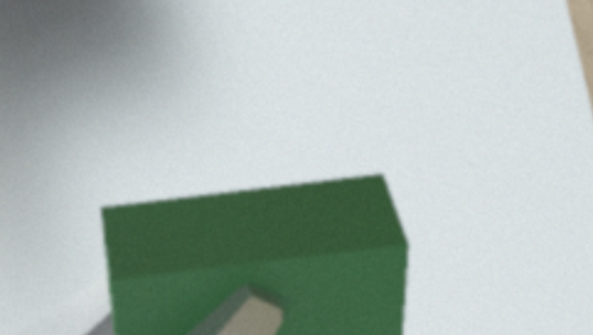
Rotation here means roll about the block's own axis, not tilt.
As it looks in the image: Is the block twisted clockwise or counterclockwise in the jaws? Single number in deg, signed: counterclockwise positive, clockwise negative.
-2

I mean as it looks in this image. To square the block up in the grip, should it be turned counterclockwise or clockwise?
Counterclockwise
